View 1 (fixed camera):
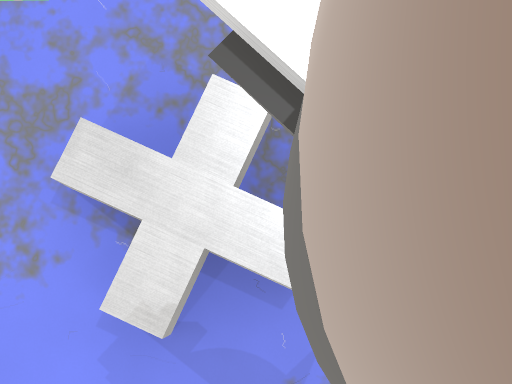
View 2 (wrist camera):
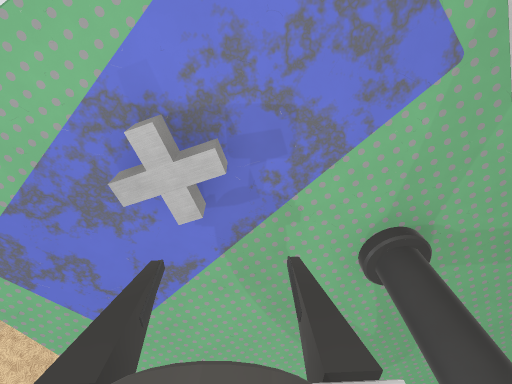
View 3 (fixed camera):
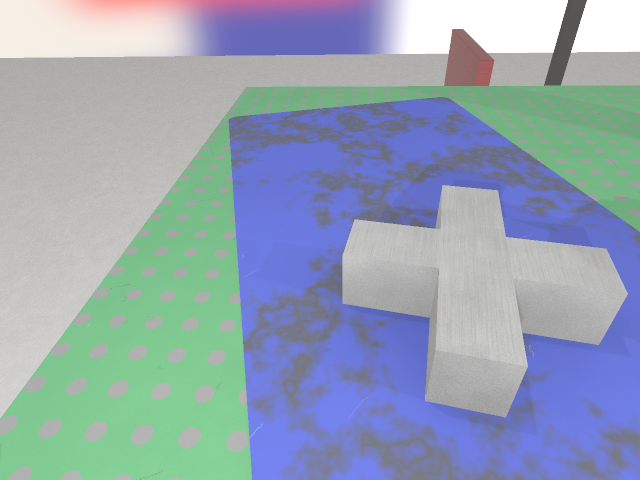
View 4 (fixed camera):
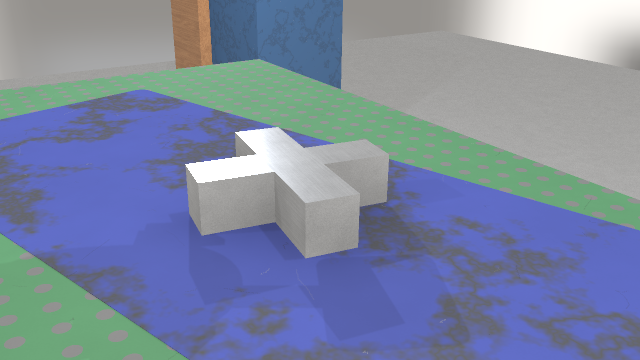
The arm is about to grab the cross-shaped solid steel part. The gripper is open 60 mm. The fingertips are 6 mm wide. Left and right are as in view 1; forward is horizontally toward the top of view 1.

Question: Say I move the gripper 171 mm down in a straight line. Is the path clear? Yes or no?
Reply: No
